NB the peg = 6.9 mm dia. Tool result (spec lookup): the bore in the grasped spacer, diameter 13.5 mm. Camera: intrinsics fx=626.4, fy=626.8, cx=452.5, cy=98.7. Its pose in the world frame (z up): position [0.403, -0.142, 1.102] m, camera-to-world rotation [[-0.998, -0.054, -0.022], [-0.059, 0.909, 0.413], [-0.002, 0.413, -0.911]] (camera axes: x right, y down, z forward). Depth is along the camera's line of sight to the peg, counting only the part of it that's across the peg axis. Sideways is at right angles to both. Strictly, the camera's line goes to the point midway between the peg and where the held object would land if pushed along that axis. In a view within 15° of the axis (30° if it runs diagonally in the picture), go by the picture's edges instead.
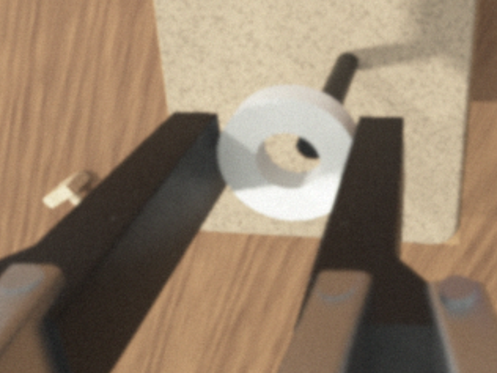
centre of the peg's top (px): [310, 148]

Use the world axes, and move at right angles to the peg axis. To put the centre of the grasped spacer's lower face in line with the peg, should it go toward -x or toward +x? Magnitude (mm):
-x, 2.4 mm

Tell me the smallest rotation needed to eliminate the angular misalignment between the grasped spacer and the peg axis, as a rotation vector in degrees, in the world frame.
[0, 0, 0]
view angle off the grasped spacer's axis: 31.6 degrees
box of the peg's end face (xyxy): [299, 139, 320, 157]

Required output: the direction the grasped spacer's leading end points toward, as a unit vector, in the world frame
[0.00, 0.00, -1.00]
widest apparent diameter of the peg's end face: 21 px
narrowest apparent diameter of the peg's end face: 18 px

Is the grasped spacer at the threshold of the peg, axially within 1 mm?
no
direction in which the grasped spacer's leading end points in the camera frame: [0.00, -0.41, 0.91]
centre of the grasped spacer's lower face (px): [296, 145]

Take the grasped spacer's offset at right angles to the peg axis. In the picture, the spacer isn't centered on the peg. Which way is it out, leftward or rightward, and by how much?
Leftward, 3.1 mm

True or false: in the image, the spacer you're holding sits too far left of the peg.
True
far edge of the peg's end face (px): [306, 157]
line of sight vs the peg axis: 31.5 degrees

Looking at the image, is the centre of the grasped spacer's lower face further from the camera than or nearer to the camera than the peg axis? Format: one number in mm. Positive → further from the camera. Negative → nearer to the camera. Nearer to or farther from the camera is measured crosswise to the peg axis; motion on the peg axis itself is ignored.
-1.0

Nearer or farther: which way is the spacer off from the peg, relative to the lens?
Nearer
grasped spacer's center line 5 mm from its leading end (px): [290, 156]
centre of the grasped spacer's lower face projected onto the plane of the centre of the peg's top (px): [298, 139]

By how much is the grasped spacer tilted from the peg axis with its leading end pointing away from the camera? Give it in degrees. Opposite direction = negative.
0.0
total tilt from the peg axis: 0.0 degrees
